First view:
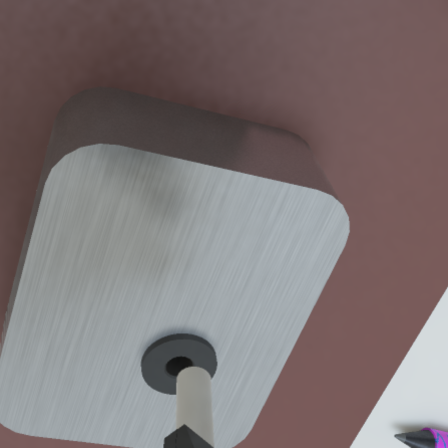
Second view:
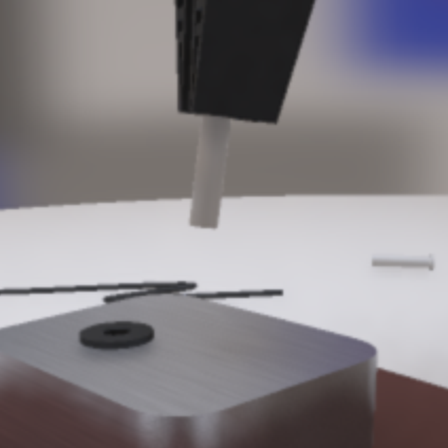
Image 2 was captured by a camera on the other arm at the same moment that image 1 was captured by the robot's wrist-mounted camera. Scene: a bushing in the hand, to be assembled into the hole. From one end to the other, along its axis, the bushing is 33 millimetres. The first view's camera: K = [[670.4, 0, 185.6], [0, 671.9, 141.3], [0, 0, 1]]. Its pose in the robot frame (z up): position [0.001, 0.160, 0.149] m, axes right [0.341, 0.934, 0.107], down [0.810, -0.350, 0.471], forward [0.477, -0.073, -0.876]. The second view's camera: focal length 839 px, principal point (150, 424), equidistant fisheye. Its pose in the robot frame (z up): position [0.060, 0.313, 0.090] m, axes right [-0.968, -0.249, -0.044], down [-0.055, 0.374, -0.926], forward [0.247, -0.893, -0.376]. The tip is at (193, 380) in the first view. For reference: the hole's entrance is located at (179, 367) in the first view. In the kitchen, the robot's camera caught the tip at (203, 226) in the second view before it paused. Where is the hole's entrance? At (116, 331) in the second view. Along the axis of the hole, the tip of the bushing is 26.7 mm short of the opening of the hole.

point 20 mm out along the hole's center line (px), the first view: (189, 441)
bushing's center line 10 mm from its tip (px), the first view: (194, 422)
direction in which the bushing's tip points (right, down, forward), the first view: [0.00, -0.37, 0.93]
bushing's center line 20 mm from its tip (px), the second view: (214, 134)
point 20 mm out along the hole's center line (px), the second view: (111, 249)
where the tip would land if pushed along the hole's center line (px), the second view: (206, 344)
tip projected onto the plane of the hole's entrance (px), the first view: (179, 283)
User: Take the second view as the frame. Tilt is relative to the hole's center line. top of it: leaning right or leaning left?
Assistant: right
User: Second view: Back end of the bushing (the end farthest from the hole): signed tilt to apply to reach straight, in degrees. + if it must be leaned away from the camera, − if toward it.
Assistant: -2°
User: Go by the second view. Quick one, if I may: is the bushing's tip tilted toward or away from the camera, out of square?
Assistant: Toward
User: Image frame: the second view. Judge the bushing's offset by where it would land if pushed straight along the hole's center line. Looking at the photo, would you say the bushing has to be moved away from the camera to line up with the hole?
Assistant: Yes
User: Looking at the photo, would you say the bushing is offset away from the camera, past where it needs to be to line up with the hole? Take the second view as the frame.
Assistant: No
